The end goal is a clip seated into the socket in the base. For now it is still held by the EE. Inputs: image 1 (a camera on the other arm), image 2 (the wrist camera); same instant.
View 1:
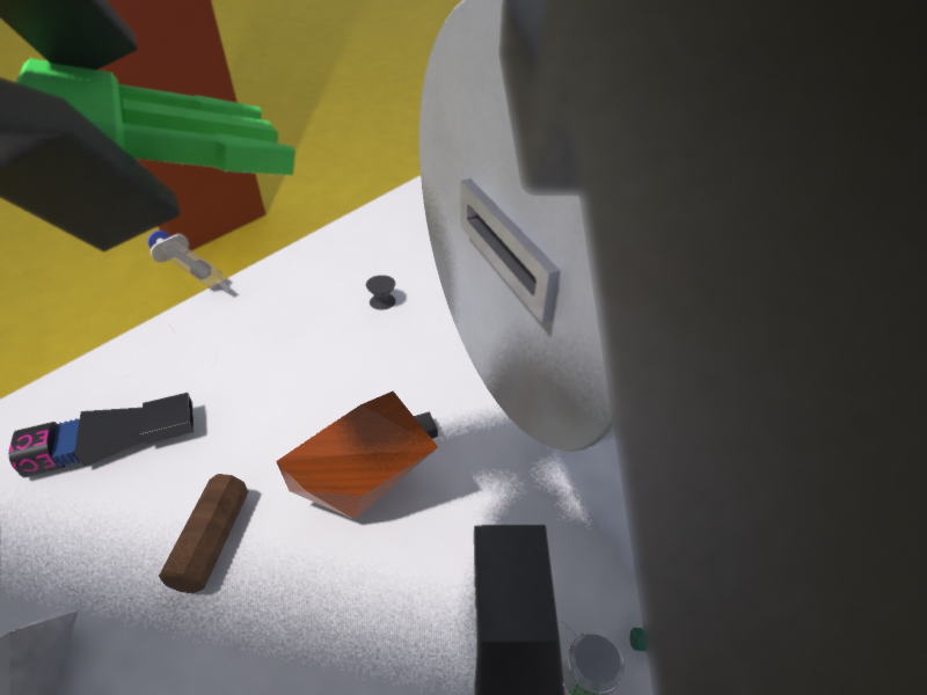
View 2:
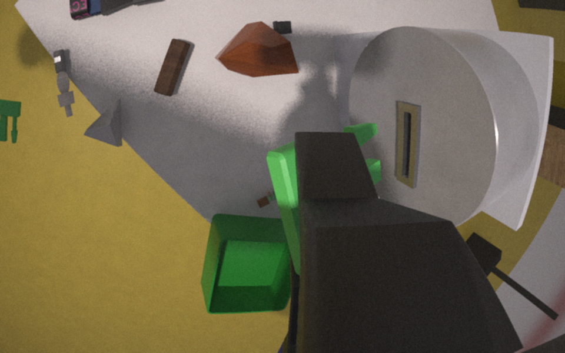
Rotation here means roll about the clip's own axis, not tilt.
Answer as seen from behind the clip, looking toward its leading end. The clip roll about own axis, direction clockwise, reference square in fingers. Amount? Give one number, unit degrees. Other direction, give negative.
-27
